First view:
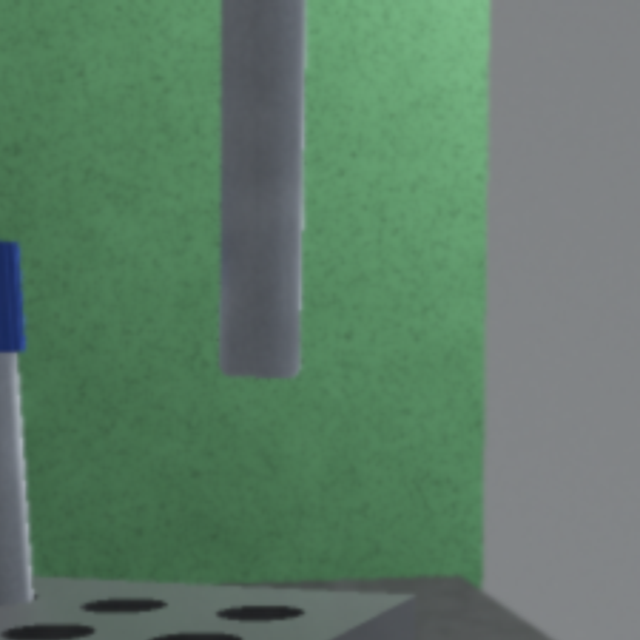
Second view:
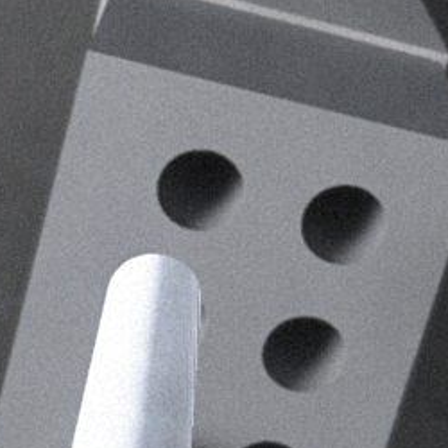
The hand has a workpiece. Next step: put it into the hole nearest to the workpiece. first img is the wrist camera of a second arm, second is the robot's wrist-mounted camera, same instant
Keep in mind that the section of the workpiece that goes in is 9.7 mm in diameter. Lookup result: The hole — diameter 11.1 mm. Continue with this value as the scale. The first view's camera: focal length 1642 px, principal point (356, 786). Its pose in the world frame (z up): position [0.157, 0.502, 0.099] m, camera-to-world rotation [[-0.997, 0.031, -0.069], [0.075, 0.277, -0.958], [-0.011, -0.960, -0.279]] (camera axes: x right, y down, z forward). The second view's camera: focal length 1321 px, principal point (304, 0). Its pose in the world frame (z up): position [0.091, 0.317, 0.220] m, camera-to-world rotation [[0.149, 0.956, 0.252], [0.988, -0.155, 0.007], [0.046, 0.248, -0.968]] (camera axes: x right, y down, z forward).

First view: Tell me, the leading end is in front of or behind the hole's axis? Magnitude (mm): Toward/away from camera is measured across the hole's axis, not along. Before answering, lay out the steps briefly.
The first view: leading end at (259, 375), hole at (260, 613)
The second view: leading end at (155, 293), hole at (200, 190)
Let g be the gap along the axis, d the offset away from the first view's camera, and s the offset to the right in the first view
s ≈ 0.7 mm
In the first view it looks 28.5 mm out along the axis: 0.98 g + 0.18 d = 28.5
In the second view it looks -3.9 mm across the axis (right is positive): -0.97 d - 0.22 s = -3.9
Solving: g = 28.4 mm, d = 3.9 mm
Answer: Behind, 3.9 mm
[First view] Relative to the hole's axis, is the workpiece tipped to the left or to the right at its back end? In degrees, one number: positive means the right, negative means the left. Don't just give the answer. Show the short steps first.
Leading end at (259, 375)
30 mm back along its center line: (262, 109)
If it were straight, that would be at (252, 109)
The difference has a component of 9.9 px to the right
At about 8.64 px/mm, that's 9.9 / 8.64 = 1.1 mm
Its back end leans asin(1.1 / 30) = 2° that way, so its leading end points to the left
Answer: 2
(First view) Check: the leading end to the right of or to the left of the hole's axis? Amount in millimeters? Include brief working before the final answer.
Leading end at (259, 375), hole at (260, 613)
Gap along the axis ≈ 28.3 mm
Pushed straight in, it lands at (265, 607)
Its miss has a component of 5.4 px to the right
Scale that way ≈ 8.03 px/mm
Offset = 5.4 / 8.03 = 0.7 mm
Answer: Right, 0.7 mm
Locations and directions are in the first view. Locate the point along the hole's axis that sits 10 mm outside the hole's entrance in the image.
(258, 531)
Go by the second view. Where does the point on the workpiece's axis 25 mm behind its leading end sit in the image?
(137, 416)
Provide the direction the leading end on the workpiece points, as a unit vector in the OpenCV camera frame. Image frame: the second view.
[-0.05, -0.21, 0.98]
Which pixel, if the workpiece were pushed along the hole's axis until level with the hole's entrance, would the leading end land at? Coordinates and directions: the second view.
(169, 189)
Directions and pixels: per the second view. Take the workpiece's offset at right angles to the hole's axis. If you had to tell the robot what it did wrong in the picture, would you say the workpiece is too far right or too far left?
I'd say it's too far left.
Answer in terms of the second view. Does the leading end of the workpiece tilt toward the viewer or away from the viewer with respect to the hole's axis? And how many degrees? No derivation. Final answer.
Away, 2°
